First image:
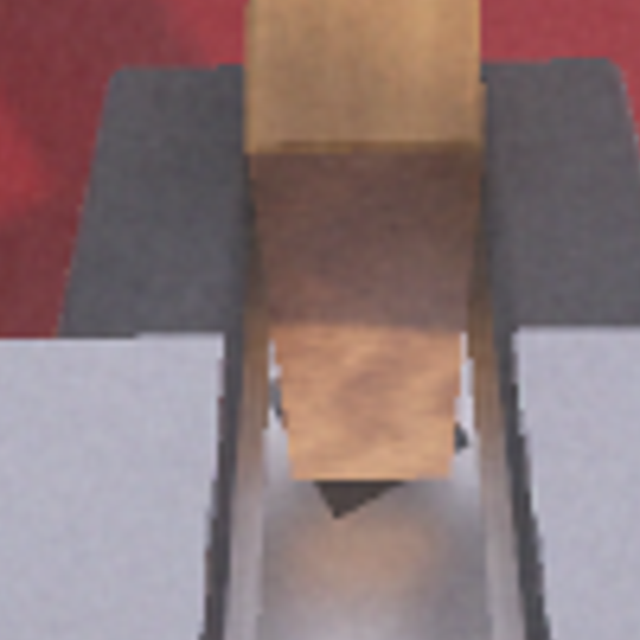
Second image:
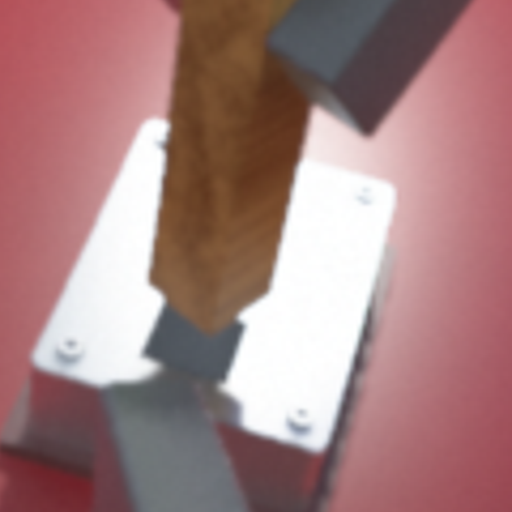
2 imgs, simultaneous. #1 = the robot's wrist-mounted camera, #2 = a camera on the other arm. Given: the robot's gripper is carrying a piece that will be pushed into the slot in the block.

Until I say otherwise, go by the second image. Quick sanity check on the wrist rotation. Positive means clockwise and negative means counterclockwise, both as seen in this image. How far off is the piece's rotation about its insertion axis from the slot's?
29°
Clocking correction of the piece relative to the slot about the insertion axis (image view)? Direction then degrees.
CCW 29 deg
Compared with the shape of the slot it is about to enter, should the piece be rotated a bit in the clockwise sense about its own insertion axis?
No
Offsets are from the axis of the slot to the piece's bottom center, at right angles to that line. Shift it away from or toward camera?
Toward
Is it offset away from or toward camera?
Away
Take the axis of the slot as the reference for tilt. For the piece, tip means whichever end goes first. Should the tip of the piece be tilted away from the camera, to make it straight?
No
